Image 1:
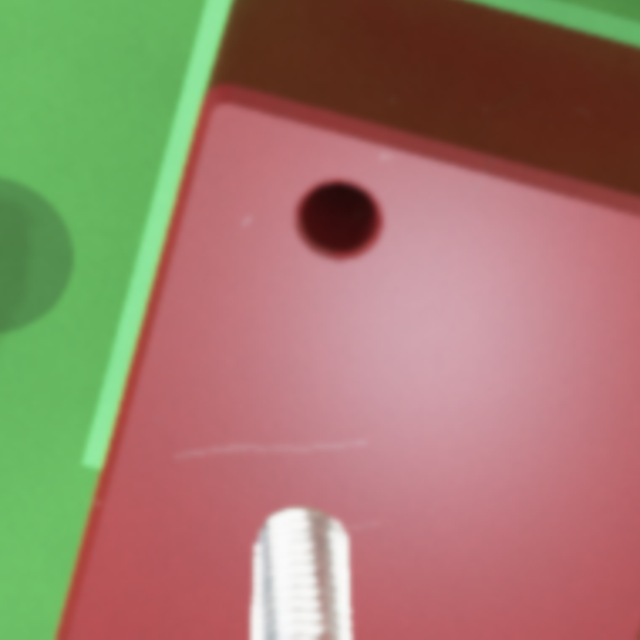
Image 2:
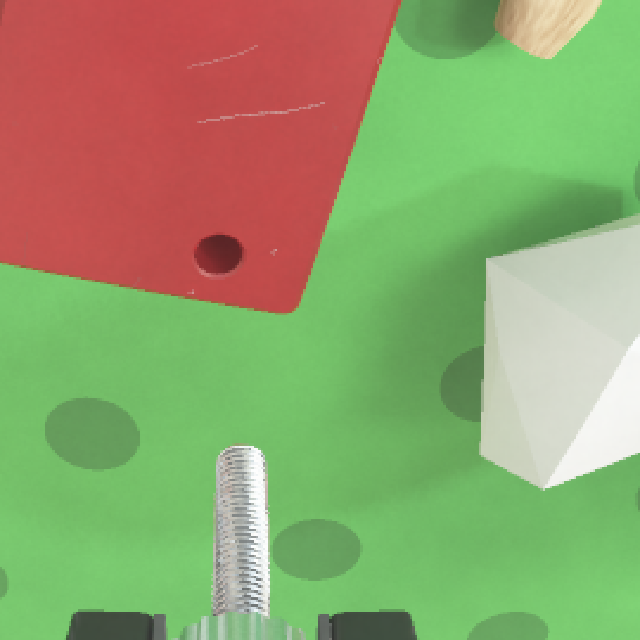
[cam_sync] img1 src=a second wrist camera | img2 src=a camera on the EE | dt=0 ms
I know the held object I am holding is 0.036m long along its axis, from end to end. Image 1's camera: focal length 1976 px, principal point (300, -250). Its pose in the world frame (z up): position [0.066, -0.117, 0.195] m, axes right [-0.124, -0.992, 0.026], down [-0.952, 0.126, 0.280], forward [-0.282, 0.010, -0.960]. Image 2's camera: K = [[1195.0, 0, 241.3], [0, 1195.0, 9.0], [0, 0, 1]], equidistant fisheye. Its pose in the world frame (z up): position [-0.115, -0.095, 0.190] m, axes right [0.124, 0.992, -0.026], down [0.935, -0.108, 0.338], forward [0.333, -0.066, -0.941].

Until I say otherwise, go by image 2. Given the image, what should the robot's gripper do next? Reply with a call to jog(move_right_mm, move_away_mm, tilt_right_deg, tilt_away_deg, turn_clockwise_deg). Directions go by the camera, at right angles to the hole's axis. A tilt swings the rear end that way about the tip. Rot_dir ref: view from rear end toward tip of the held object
jog(0.0, 0.0, 4, 4, 0)
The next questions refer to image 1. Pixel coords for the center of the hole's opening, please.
(339, 220)
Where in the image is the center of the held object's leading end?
(301, 542)
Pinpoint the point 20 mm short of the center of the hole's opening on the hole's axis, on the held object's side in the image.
(324, 342)
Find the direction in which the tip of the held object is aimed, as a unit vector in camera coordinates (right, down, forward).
[0.00, -0.31, 0.95]
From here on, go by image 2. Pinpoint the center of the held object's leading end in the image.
(241, 462)
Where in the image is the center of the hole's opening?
(218, 256)
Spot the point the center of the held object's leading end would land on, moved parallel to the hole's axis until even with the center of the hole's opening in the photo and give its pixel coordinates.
(218, 256)
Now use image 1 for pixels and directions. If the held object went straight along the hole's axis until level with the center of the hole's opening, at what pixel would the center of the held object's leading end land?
(339, 220)
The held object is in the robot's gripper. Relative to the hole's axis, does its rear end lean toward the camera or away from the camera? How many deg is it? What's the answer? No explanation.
2.8° away
